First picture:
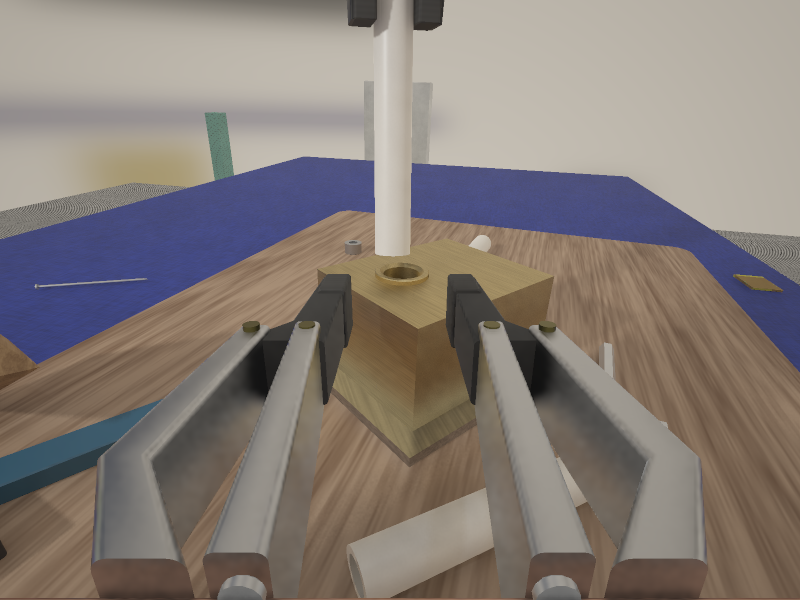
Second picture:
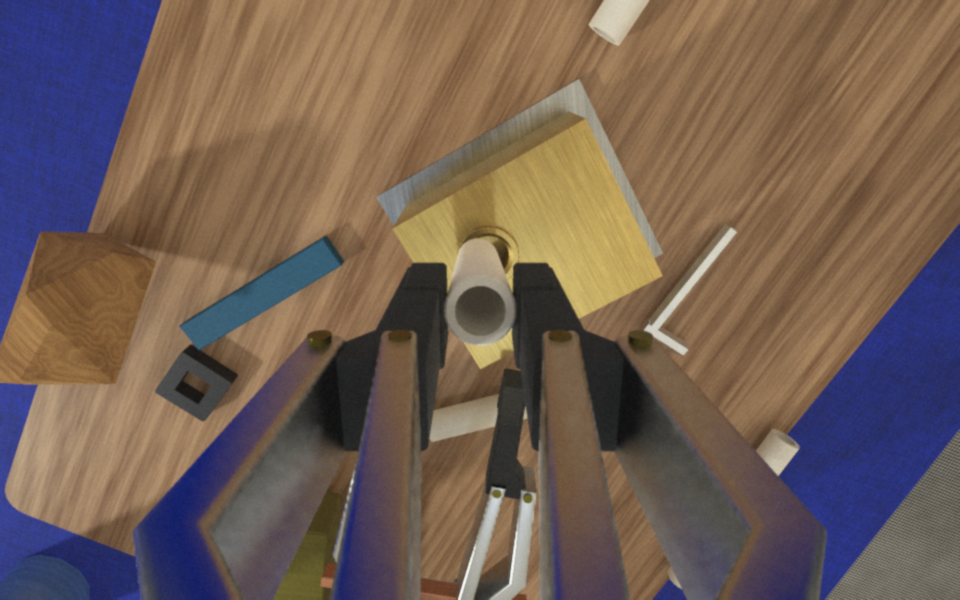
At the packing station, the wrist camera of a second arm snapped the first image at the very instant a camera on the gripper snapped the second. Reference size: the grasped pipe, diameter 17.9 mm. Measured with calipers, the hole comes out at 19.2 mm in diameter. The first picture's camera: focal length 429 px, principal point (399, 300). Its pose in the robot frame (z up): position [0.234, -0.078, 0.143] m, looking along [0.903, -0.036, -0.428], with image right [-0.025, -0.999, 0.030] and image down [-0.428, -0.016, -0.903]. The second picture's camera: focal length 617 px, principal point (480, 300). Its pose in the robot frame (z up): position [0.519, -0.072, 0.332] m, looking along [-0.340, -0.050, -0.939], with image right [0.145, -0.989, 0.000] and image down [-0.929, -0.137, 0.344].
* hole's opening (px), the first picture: (401, 270)
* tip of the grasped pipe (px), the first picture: (392, 253)
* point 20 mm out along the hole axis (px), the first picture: (403, 233)
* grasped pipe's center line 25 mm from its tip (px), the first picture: (392, 203)
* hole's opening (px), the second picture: (488, 257)
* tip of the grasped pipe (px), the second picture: (477, 258)
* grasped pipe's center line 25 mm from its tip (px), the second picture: (478, 265)
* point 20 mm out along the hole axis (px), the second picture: (489, 270)
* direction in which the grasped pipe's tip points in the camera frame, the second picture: [-0.01, -0.17, 0.99]
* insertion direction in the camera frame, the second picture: [0.00, -0.34, 0.94]
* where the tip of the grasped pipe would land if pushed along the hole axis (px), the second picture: (477, 253)
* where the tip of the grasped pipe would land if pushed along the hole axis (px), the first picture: (392, 269)
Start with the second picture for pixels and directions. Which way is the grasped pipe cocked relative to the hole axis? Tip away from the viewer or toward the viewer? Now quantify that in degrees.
10° away
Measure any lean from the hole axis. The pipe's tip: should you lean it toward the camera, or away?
toward
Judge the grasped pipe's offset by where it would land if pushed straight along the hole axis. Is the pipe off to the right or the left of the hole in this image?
The left
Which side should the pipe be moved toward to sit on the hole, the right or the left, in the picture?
right
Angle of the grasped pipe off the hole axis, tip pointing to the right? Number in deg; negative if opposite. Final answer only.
-1
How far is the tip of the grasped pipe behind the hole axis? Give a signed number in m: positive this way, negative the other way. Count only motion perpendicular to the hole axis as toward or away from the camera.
-0.002
